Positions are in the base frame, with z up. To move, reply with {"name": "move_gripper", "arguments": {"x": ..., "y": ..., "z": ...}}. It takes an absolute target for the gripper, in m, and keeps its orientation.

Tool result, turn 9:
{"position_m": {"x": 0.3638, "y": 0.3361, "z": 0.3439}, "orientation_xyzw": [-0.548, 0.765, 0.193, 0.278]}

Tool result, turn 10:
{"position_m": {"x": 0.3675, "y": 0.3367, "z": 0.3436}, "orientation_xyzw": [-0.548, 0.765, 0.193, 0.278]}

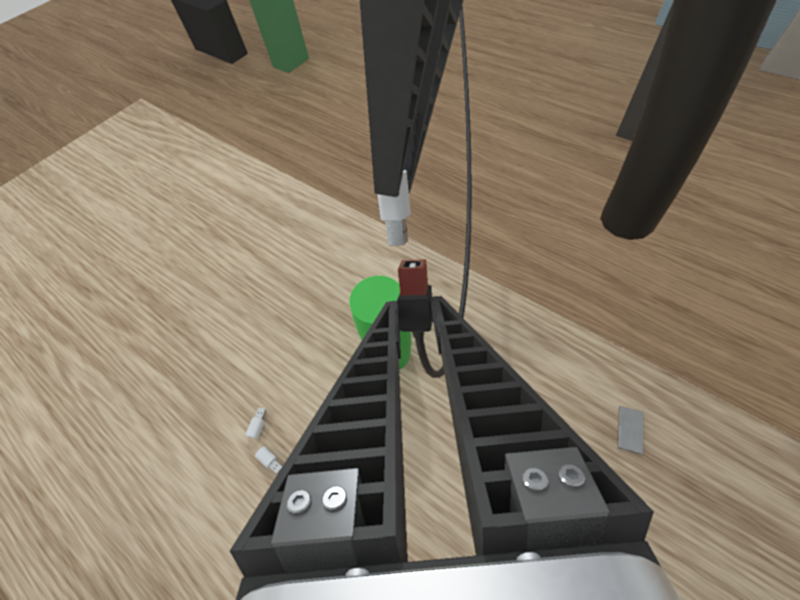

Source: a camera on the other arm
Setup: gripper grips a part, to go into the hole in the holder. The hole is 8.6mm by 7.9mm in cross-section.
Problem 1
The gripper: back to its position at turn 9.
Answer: {"name": "move_gripper", "arguments": {"x": 0.3638, "y": 0.3361, "z": 0.3439}}
